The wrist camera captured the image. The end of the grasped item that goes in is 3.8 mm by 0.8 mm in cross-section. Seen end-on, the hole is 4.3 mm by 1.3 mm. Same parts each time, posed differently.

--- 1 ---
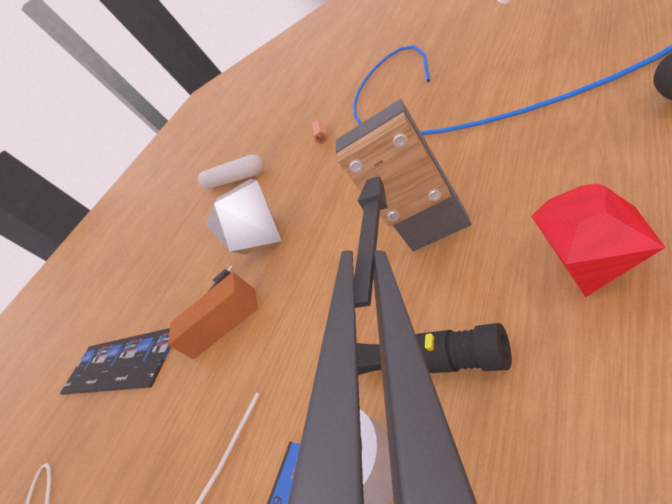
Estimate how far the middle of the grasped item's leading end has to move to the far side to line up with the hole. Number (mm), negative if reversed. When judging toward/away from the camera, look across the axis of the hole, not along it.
-2
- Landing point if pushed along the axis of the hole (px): (375, 168)
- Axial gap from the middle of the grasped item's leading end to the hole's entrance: 4 mm

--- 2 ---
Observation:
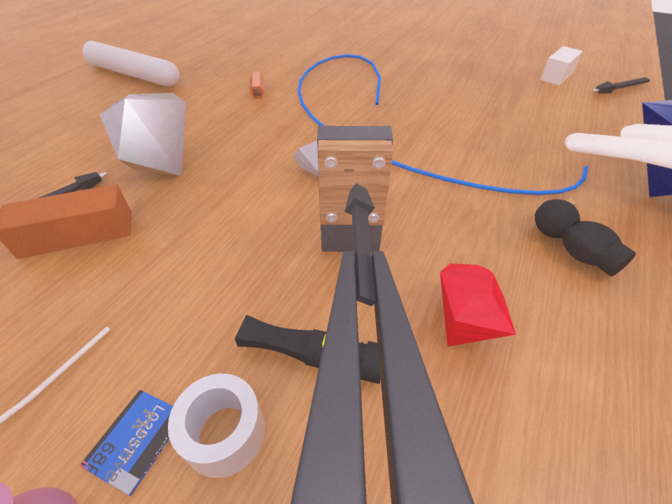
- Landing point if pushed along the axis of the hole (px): (357, 170)
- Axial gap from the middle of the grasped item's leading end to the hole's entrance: 9 mm

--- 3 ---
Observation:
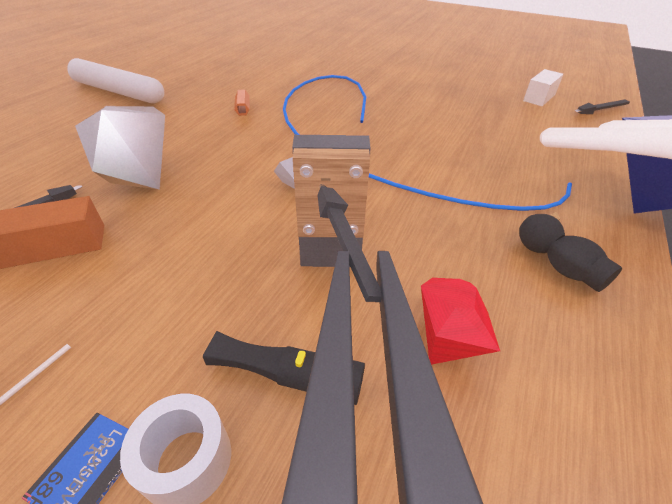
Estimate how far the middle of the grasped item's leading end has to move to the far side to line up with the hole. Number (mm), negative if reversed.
-1
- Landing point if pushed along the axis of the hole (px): (322, 180)
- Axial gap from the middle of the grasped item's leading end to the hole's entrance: 3 mm
